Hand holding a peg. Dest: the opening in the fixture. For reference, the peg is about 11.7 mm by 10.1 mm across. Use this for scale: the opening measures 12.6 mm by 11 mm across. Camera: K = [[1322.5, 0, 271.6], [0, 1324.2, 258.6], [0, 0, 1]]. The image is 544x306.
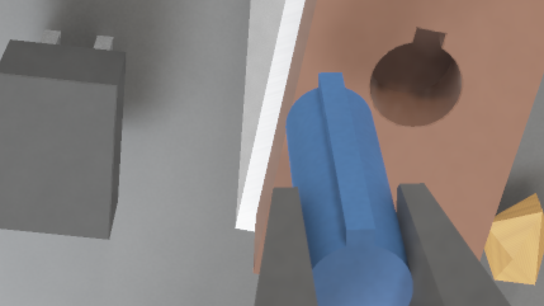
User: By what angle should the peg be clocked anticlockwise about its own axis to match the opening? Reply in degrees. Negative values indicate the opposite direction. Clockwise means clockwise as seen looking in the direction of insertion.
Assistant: -12

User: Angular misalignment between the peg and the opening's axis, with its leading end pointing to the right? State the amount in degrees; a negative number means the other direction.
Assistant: -3

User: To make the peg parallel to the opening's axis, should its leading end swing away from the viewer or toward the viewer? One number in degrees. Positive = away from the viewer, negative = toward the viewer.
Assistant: 1

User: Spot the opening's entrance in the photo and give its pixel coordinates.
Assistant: (415, 86)

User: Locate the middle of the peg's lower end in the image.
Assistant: (329, 125)

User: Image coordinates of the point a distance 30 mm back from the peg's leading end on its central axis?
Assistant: (354, 267)

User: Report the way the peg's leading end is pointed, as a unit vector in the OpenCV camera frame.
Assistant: [-0.04, -0.54, 0.84]

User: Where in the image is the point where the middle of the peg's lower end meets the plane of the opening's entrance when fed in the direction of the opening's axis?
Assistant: (327, 94)
